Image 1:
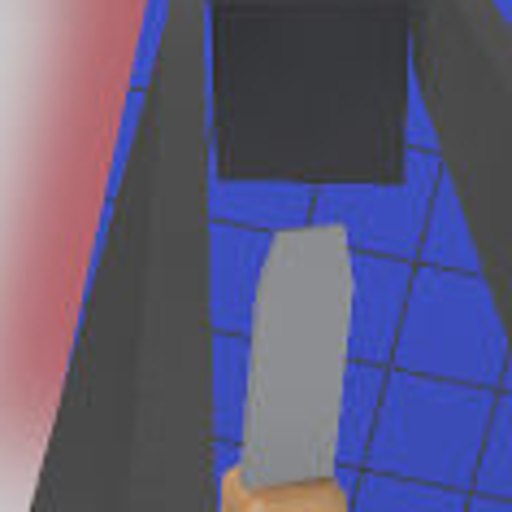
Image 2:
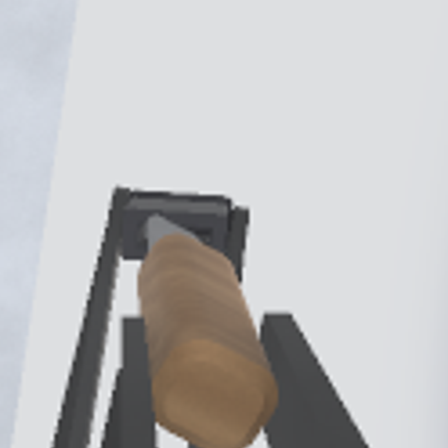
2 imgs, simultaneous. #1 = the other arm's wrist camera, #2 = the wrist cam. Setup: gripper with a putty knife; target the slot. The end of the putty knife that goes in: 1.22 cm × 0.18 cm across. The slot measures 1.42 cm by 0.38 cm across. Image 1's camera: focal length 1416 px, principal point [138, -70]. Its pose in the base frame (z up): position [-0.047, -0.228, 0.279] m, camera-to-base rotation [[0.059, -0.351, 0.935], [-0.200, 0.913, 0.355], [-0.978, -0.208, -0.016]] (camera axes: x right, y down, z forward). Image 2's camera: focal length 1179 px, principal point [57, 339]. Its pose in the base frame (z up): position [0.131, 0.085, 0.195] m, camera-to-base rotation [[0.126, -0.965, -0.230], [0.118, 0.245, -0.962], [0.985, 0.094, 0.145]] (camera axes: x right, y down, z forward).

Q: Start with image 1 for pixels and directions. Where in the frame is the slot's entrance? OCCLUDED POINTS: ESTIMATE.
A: [310, 158]

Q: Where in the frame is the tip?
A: [310, 228]

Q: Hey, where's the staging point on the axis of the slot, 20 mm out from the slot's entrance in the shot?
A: [311, 306]

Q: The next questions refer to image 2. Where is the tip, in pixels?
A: [174, 226]

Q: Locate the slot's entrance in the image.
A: [173, 237]

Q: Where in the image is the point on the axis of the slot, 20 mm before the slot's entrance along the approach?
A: [170, 251]

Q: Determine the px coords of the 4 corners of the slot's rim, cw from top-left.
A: [140, 225], [209, 230], [208, 249], [138, 244]

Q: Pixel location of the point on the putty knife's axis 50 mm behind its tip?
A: [190, 302]

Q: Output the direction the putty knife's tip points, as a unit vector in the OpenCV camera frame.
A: [0.04, -0.32, 0.94]

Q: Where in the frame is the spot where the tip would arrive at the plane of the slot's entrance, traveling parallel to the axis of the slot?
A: [175, 219]

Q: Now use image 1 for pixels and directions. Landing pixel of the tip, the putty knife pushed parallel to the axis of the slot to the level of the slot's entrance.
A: [310, 143]

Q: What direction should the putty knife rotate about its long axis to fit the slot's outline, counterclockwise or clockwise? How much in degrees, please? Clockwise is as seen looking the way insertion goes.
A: Counterclockwise, 25°

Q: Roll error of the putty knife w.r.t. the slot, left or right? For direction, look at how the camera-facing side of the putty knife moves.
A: Right

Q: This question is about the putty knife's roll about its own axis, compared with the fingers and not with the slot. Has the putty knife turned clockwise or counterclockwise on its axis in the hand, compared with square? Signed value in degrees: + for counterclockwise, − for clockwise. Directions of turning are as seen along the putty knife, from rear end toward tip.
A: -30

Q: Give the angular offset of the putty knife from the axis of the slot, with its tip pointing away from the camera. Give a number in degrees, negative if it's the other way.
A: 6

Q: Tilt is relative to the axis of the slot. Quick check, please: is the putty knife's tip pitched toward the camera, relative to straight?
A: No

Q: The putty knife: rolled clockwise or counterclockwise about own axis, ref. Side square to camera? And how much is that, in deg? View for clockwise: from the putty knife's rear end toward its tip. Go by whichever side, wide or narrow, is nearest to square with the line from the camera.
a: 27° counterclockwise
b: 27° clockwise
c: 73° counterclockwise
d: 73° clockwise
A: b

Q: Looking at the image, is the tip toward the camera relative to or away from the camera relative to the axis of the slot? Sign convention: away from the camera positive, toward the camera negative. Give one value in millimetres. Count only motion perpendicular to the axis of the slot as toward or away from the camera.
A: 4

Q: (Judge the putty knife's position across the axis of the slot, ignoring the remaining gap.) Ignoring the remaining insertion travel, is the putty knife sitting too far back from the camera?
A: Yes.

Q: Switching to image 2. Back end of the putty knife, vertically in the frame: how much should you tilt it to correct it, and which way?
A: 6°, up
